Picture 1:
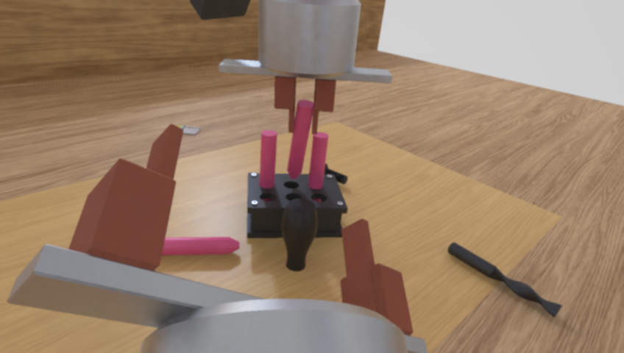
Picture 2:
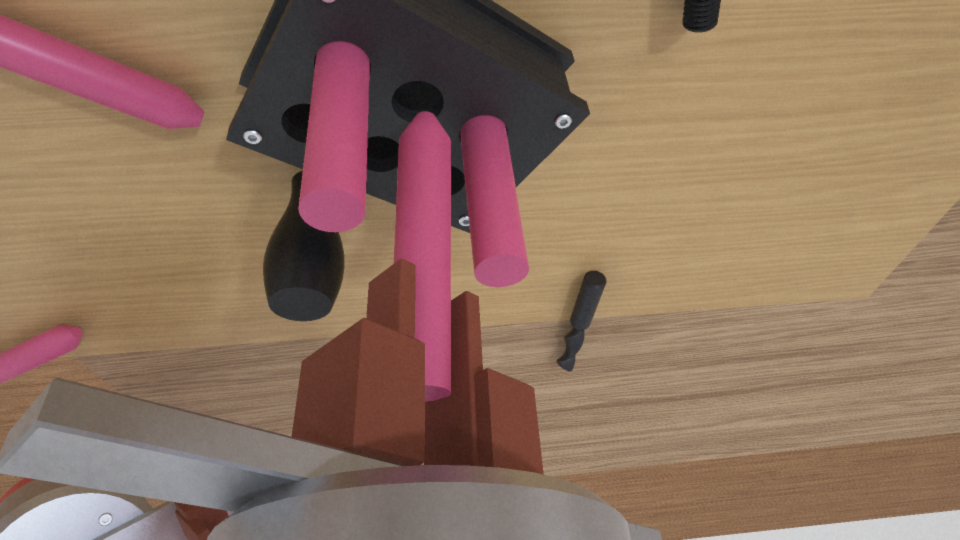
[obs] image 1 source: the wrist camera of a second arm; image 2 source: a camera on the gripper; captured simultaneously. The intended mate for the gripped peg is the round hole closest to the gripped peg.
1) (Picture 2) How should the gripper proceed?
Tilt the gripped peg's rear end 3° right and 10° to the near side, pivoting on its tip. Shift the gripped peg 1.8 mm left. Then slide it straight in.
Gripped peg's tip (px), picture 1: (293, 177)
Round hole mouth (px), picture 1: (291, 184)
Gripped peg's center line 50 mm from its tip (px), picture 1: (301, 128)
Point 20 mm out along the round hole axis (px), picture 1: (292, 164)
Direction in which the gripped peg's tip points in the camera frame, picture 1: [-0.16, 0.79, 0.60]
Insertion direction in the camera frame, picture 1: [-0.09, 0.88, 0.46]
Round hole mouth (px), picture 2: (417, 102)
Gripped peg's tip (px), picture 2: (425, 118)
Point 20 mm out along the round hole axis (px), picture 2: (420, 154)
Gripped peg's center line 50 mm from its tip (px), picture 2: (421, 294)
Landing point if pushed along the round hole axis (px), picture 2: (424, 101)
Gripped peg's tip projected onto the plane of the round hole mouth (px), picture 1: (292, 184)
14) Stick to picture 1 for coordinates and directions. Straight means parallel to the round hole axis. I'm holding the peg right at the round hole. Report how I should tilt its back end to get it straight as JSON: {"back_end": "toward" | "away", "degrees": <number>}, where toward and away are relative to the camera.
{"back_end": "away", "degrees": 10}
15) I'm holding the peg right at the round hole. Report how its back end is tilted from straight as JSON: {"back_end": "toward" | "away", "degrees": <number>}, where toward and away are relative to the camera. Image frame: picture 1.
{"back_end": "toward", "degrees": 10}
